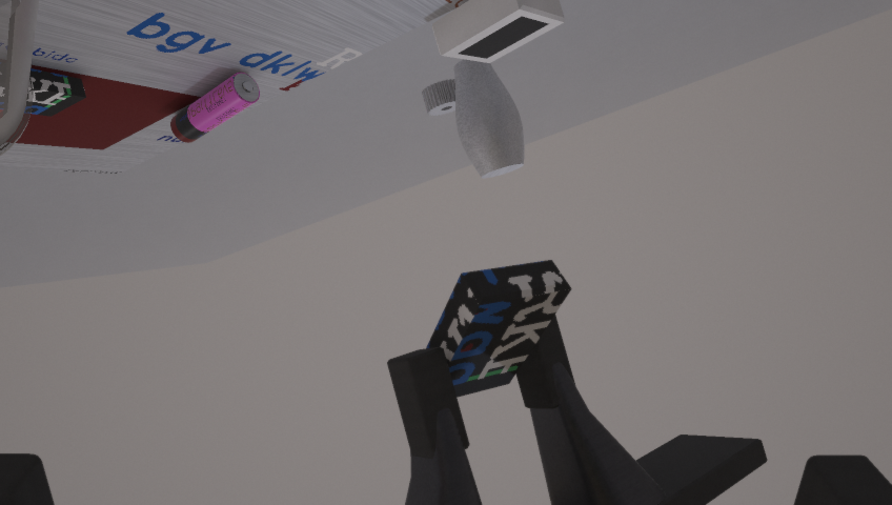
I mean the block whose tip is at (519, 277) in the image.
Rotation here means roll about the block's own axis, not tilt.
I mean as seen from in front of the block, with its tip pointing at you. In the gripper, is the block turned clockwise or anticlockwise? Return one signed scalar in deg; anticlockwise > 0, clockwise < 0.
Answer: -7

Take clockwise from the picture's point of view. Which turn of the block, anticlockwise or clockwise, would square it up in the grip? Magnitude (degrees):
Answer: anticlockwise, 7°

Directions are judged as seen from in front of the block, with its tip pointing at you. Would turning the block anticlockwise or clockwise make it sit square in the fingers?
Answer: anticlockwise

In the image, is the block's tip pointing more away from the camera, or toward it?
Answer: toward

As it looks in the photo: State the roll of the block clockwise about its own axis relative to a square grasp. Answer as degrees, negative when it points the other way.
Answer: 7
